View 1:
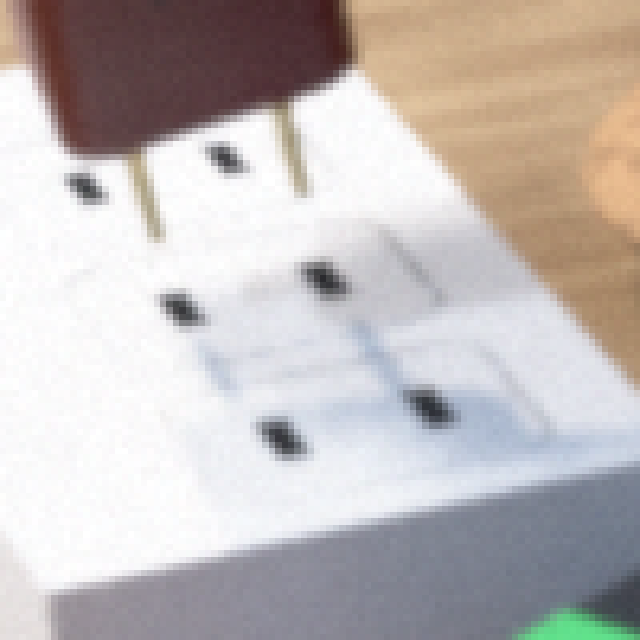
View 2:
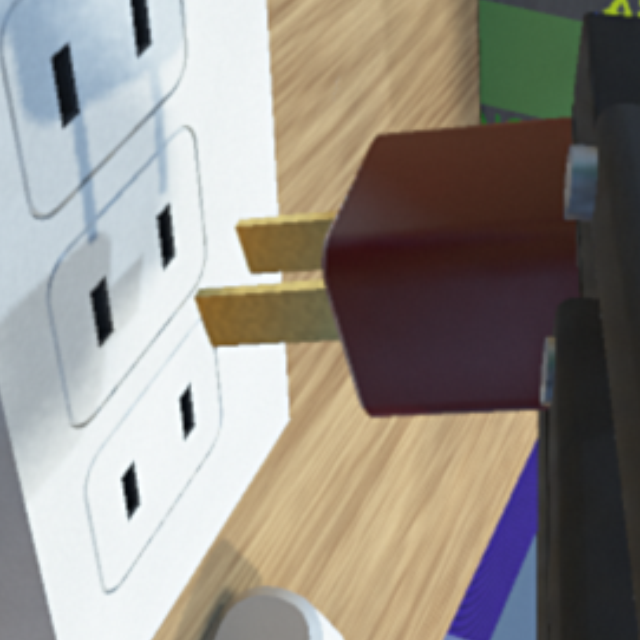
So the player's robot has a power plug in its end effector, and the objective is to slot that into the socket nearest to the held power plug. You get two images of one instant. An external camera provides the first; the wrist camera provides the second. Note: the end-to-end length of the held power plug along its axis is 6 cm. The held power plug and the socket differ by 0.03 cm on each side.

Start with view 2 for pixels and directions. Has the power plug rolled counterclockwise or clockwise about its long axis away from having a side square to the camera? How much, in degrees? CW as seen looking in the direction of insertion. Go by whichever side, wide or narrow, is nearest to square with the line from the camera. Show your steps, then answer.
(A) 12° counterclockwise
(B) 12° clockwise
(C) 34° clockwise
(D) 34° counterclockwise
Across its tip, its midline runs from (214, 256) to (230, 306)
Square to the camera, that would run from (220, 251) to (224, 312)
So it's rolled about 34° counterclockwise
=> D

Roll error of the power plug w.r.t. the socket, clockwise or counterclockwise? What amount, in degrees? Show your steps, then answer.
Across its tip, its midline runs from (214, 256) to (230, 306)
Matched to the socket, that would run from (213, 257) to (231, 304)
So it's rolled about 4° clockwise
=> Clockwise, 4°

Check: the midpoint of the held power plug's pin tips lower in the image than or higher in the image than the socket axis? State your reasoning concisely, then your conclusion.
Tip at (222, 281), socket at (135, 273)
Gap along the axis ≈ 9.0 mm
Pushed straight in, it lands at (145, 260)
Its miss has a component of 15.5 px up in the image
Scale that way ≈ 9.72 px/mm
Offset = 15.5 / 9.72 = 1.6 mm
=> Higher

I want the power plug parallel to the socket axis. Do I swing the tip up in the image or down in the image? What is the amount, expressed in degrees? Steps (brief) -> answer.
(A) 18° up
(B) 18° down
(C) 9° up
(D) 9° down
Tip at (222, 281)
30 mm back along its center line: (505, 262)
If it were straight, that would be at (497, 358)
The difference has a component of 93.9 px up in the image
At about 10.17 px/mm, that's 93.9 / 10.17 = 9.2 mm
Its tail end leans asin(9.2 / 30) = 18° that way, so its tip points down in the image
=> A

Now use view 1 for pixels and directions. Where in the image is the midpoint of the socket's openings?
(253, 294)

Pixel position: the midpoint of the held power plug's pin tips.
(223, 201)

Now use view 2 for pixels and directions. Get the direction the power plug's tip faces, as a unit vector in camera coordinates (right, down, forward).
[-0.98, 0.08, 0.20]

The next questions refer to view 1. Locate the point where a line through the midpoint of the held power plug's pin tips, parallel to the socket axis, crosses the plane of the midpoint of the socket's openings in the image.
(232, 300)

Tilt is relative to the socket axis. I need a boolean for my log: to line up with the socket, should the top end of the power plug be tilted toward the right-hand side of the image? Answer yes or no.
yes

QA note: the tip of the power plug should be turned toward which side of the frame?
Left
